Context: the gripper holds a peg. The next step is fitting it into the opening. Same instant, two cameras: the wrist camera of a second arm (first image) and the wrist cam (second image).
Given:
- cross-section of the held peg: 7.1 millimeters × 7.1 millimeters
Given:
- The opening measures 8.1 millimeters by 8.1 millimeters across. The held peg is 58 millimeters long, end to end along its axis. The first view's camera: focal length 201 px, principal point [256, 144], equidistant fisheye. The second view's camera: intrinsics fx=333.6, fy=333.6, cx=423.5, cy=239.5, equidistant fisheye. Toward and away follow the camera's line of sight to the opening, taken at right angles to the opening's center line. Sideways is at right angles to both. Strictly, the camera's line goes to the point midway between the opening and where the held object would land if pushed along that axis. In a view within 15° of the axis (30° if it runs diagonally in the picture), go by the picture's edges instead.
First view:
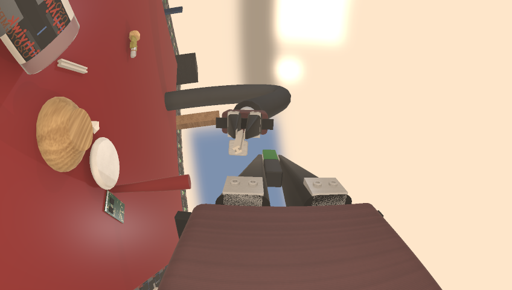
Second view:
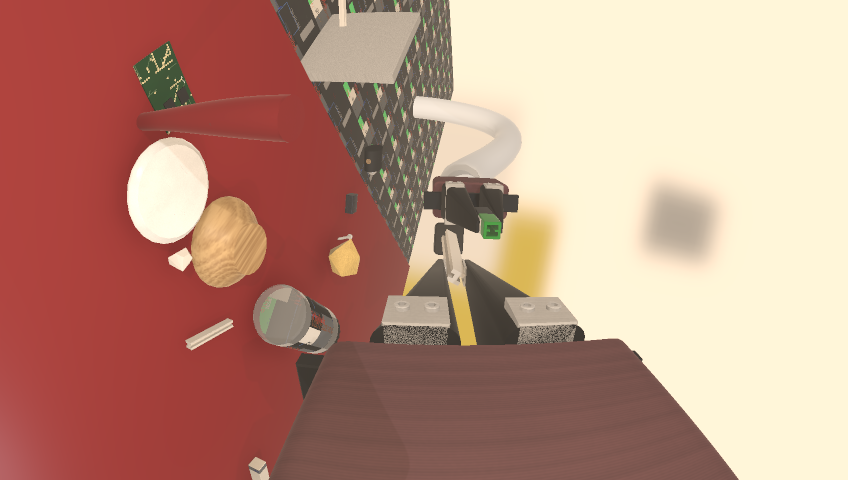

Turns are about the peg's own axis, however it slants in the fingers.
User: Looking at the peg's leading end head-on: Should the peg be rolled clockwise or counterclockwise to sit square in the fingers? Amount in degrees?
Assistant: Clockwise, 28 degrees
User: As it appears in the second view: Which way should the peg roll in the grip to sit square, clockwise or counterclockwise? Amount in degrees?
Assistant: Counterclockwise, 28 degrees
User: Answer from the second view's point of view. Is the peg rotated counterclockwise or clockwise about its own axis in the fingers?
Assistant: Clockwise
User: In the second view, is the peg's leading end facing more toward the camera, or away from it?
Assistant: Away
